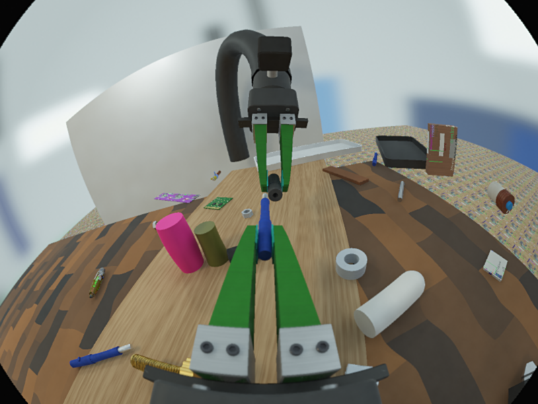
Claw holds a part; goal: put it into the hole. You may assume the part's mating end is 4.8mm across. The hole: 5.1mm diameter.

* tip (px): [265, 195]
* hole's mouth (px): [275, 195]
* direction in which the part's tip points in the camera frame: [-0.02, -0.43, 0.90]
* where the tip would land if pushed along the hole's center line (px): [265, 195]
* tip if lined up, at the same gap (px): [275, 195]
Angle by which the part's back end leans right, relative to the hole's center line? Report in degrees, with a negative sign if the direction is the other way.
0
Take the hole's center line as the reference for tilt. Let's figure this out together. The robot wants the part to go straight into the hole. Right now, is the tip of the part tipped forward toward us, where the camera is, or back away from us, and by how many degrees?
Back away from us, 4 degrees.
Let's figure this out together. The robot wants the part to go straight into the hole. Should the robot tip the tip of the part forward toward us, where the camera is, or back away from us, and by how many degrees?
Forward toward us, 4 degrees.
